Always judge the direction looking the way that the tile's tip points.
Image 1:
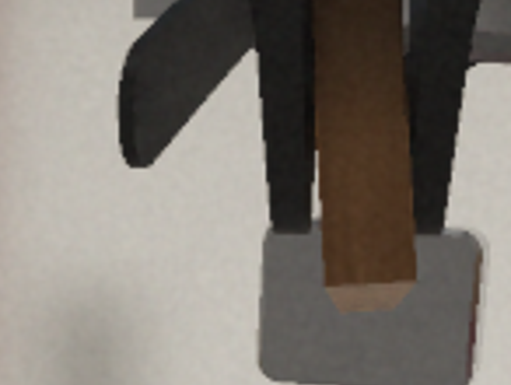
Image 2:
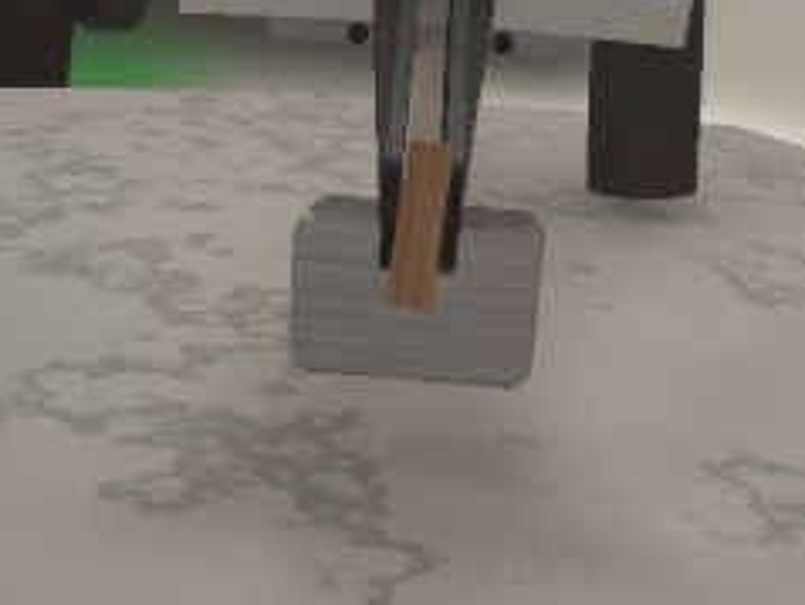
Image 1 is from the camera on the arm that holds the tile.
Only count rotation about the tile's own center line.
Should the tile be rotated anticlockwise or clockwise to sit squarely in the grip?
Clockwise
